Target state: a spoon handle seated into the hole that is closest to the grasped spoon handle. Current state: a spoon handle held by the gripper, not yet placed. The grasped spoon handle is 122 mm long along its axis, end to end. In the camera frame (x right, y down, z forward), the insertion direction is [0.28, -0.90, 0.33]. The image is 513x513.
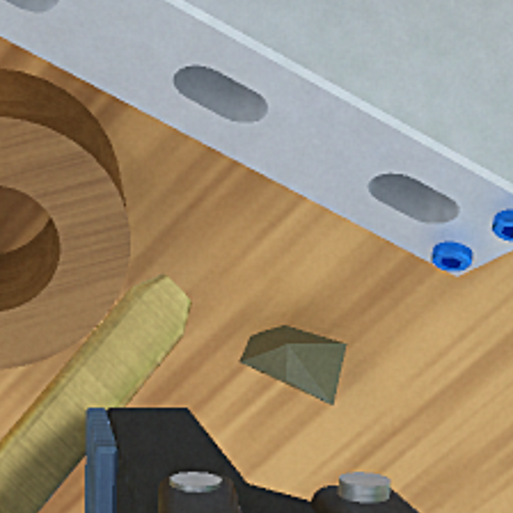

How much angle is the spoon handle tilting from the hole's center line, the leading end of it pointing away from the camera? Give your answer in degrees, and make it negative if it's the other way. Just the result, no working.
-1
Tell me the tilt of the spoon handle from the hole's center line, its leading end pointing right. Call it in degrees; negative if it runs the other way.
22
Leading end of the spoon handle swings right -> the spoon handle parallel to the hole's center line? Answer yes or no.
No
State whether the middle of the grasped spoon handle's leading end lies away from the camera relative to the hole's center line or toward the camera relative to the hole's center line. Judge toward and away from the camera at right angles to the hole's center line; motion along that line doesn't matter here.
Toward
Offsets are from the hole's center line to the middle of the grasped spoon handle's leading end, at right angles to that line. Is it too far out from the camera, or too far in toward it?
Too far in toward the camera, 3.7 mm.
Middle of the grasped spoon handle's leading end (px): (175, 289)
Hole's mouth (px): (220, 94)
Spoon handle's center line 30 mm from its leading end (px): (23, 471)
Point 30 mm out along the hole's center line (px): (164, 292)
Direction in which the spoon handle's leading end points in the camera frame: [0.62, -0.74, 0.27]
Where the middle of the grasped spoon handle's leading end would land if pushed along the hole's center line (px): (234, 80)
